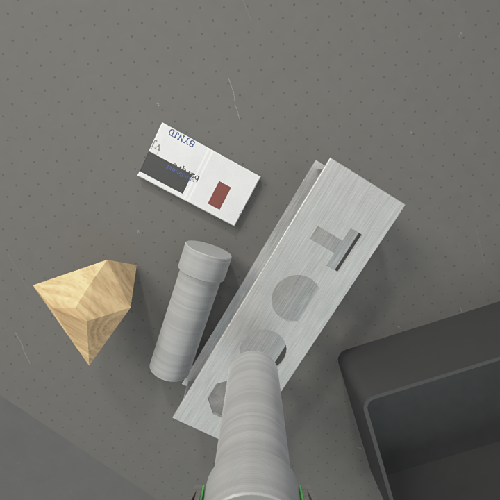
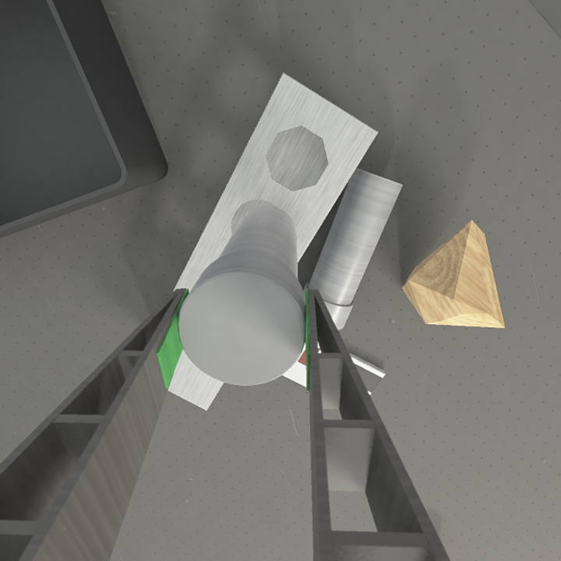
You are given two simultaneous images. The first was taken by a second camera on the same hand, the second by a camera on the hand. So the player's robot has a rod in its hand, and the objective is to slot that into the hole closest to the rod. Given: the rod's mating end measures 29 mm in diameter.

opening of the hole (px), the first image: (263, 351)
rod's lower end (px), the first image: (253, 374)
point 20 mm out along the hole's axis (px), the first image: (265, 368)
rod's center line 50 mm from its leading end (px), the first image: (252, 436)
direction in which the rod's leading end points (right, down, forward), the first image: [0.01, -0.17, 0.99]
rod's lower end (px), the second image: (267, 235)
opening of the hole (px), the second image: (258, 228)
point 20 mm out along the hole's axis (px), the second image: (252, 235)
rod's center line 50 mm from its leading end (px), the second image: (257, 272)
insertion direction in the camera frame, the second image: [0.08, -0.32, 0.94]
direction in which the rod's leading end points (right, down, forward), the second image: [0.03, -0.37, 0.93]
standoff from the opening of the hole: 23.5 mm
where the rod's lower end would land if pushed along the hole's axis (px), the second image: (272, 226)
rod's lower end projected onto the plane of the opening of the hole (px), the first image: (251, 352)
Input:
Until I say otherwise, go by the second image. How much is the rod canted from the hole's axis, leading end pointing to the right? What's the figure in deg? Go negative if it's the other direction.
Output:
-2.7
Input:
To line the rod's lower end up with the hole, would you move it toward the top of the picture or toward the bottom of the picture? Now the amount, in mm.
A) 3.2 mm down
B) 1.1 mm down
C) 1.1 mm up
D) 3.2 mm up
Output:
B
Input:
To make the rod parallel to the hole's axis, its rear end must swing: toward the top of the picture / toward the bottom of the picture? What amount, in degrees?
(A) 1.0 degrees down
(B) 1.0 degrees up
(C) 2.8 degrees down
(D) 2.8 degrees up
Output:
D
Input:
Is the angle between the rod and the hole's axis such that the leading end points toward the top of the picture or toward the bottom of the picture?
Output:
up
